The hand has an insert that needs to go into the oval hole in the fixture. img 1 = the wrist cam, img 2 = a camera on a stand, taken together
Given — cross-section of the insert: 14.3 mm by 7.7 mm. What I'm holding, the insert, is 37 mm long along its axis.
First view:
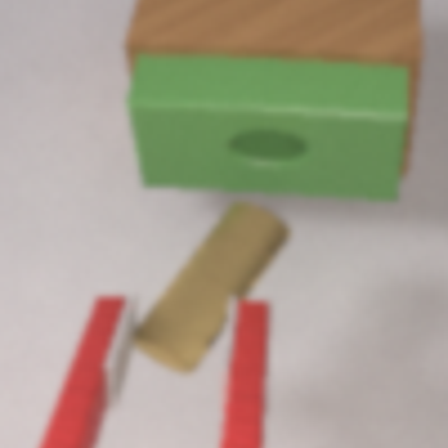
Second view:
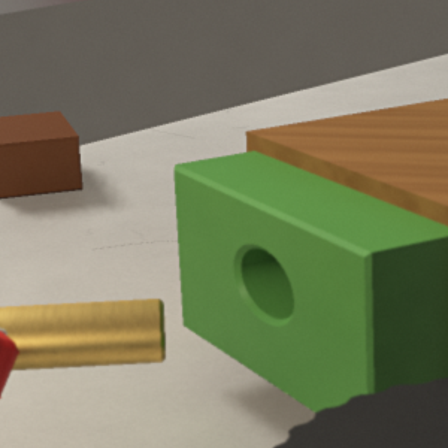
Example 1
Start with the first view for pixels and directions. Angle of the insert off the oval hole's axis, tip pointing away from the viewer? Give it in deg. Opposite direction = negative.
-2

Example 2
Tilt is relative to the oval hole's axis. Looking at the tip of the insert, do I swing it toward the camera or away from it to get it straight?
Away

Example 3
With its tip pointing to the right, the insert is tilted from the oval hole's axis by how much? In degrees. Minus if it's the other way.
25

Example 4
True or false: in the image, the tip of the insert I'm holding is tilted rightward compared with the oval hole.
True

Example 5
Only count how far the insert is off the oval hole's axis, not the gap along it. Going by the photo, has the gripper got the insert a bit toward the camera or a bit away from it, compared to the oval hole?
A bit away from the camera, 3.4 mm.

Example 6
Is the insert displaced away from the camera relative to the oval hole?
Yes

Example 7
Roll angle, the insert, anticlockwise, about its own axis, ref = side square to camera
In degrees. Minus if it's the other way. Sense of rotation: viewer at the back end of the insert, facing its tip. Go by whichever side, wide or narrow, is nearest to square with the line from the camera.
22
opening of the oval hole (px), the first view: (268, 148)
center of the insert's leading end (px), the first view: (262, 218)
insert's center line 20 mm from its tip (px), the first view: (209, 288)
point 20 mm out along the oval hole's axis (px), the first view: (259, 223)
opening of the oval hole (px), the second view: (262, 284)
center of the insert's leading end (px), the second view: (164, 329)
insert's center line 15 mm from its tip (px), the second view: (56, 335)
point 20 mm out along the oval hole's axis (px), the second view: (135, 312)
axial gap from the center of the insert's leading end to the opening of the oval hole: 15.8 mm
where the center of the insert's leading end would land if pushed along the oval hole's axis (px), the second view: (264, 307)
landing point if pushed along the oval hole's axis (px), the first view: (269, 159)
